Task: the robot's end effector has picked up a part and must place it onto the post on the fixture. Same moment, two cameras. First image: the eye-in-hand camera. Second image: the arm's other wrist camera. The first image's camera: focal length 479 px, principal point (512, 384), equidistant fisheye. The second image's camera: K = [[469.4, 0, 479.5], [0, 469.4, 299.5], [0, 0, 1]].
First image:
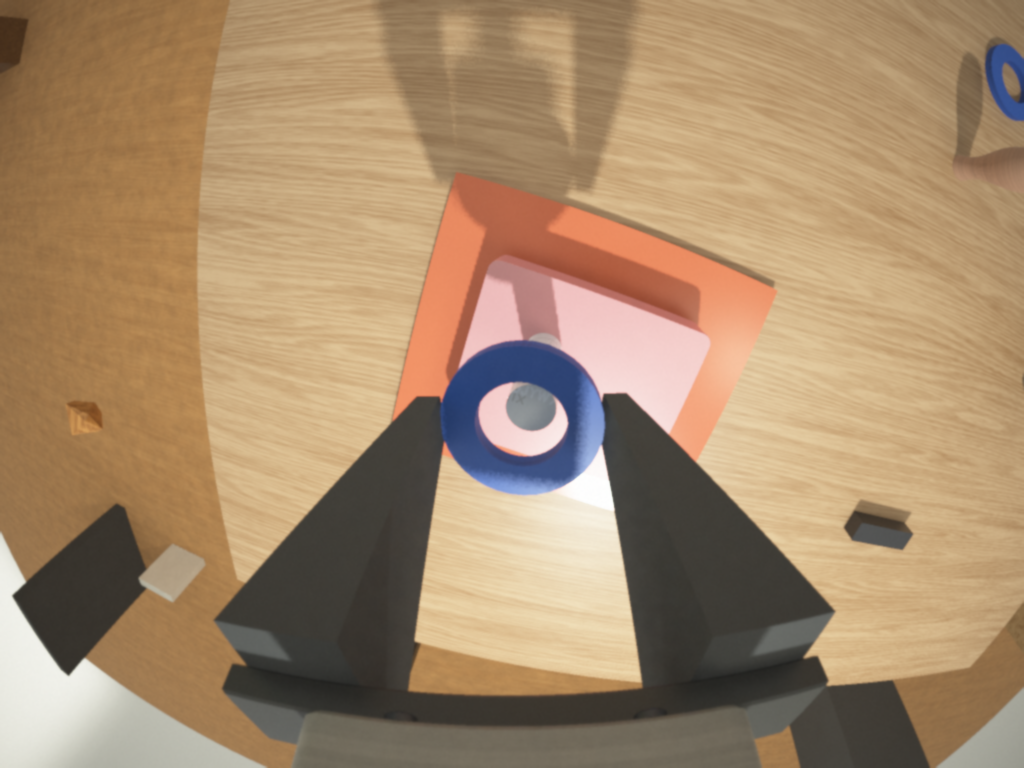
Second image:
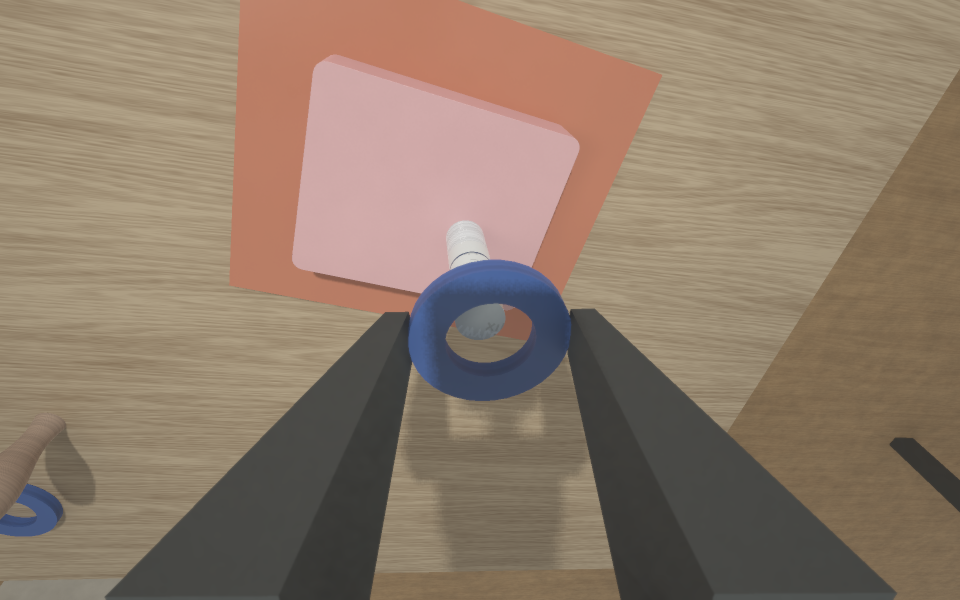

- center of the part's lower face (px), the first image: (523, 416)
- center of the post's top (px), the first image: (531, 408)
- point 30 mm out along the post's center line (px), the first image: (520, 456)
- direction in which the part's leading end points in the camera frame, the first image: [0.12, -0.36, 0.93]
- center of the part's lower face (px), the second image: (488, 328)
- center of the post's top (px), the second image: (480, 319)
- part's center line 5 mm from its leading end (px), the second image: (490, 338)
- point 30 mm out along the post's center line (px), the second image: (492, 385)
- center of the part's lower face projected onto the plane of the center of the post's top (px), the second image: (486, 318)
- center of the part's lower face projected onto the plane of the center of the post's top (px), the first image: (525, 409)
